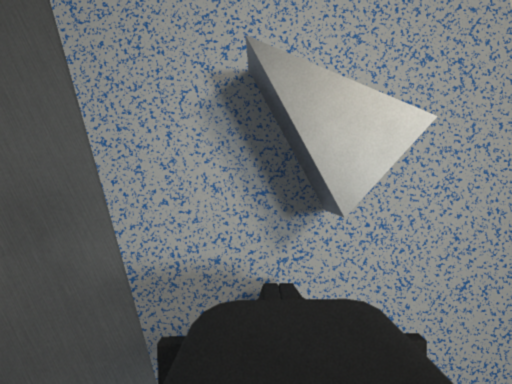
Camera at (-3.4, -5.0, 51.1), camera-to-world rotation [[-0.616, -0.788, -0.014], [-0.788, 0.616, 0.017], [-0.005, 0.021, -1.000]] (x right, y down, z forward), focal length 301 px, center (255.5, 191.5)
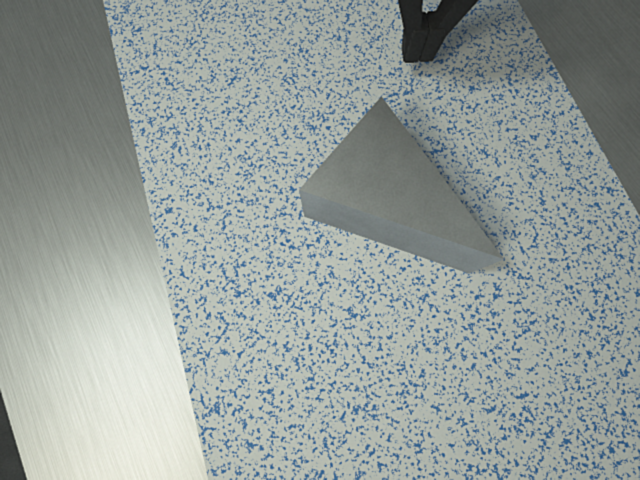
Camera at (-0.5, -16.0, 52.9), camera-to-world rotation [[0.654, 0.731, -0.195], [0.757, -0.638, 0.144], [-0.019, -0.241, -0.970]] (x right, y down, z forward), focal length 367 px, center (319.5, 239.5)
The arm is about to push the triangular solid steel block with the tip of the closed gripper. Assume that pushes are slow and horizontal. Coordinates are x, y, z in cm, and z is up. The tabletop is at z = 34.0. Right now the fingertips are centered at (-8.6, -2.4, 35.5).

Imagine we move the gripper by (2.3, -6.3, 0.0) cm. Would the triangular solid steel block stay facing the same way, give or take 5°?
No.

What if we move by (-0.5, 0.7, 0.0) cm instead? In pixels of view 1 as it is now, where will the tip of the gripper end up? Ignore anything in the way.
(272, 310)

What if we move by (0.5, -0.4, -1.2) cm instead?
(277, 274)

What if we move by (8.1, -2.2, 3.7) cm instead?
(202, 134)

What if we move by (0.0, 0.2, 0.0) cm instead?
(275, 296)

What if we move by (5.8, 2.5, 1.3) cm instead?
(164, 241)
